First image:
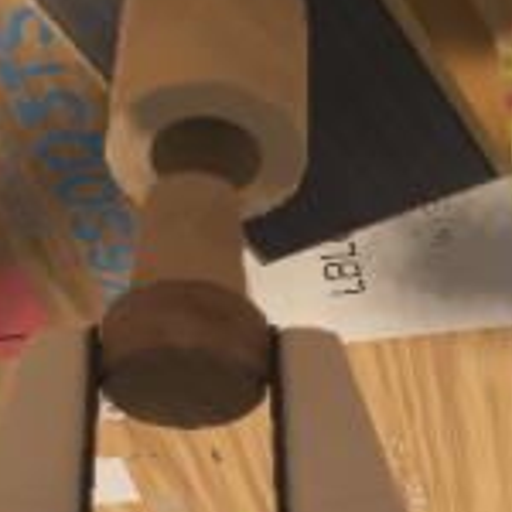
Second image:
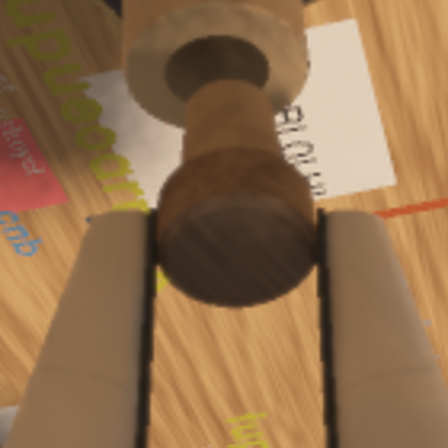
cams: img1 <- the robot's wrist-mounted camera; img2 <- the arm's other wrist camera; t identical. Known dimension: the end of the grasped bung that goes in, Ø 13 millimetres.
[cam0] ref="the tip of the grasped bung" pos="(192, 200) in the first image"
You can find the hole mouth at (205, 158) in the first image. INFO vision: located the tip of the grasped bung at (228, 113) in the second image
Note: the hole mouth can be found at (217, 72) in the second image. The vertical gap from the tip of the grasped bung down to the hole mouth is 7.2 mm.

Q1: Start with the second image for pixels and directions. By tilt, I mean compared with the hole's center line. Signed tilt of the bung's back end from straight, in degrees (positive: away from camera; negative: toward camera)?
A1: -8°

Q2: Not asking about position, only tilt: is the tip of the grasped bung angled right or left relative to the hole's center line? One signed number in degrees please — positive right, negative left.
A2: 0

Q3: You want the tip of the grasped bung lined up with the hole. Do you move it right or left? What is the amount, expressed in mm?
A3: left, 1.2 mm

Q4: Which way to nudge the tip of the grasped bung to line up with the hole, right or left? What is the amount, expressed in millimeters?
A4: left, 1.2 mm
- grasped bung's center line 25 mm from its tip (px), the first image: (182, 391)
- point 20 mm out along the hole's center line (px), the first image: (197, 286)
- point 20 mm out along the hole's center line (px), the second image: (224, 192)
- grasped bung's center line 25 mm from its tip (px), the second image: (238, 256)
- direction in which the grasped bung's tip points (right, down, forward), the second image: [-0.05, -0.65, 0.76]
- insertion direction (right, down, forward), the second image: [-0.05, -0.75, 0.66]
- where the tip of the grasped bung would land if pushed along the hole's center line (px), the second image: (226, 73)
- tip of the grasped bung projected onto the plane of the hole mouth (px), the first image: (195, 157)
